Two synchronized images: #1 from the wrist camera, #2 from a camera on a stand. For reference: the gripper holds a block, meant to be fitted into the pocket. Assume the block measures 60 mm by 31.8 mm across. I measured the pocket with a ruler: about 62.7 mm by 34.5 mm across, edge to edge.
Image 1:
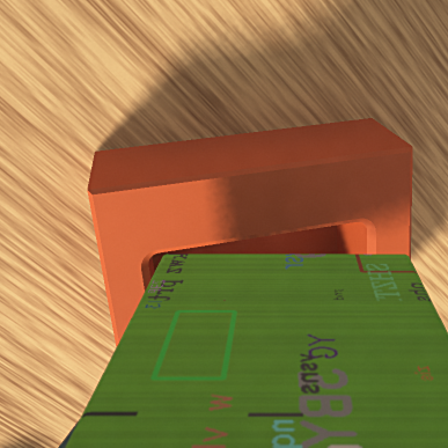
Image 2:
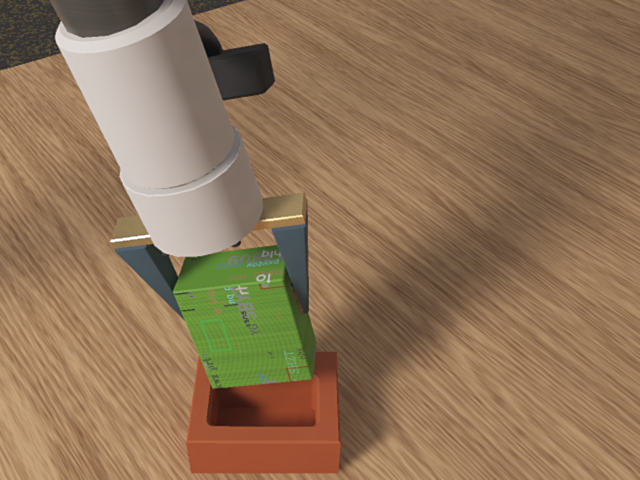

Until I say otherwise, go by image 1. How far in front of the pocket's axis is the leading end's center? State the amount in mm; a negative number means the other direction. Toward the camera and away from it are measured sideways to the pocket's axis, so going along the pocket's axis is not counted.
7.6
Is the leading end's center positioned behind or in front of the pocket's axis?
in front
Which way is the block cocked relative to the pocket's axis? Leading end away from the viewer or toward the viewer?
away
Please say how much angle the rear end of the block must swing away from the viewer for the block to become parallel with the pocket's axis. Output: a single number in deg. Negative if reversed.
9
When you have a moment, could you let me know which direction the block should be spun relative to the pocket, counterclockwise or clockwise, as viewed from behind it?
Counterclockwise
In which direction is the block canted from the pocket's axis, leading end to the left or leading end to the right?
right
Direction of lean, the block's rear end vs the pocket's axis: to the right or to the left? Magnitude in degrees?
left, 11°
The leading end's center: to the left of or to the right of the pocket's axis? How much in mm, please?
right, 2.9 mm
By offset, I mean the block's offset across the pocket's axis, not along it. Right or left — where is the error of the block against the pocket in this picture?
Right
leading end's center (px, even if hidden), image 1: [285, 312]
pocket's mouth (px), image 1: [266, 293]
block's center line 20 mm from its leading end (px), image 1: [285, 356]
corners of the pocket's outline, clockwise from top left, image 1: [147, 258], [369, 223], [370, 324], [163, 364]
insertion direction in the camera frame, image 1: [-0.23, -0.33, 0.92]
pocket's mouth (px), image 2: [264, 399]
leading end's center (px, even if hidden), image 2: [265, 364]
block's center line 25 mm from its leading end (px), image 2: [254, 333]
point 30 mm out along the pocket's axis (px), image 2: [263, 367]
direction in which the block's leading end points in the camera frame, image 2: [0.20, 0.80, 0.57]
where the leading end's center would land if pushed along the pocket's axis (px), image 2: [266, 388]
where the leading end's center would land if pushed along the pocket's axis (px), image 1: [267, 268]
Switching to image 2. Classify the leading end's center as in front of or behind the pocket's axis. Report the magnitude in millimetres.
behind, 8.0 mm
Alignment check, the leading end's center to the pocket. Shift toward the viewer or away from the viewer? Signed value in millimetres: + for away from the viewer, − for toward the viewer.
-8.0
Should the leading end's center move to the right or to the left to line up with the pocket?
left
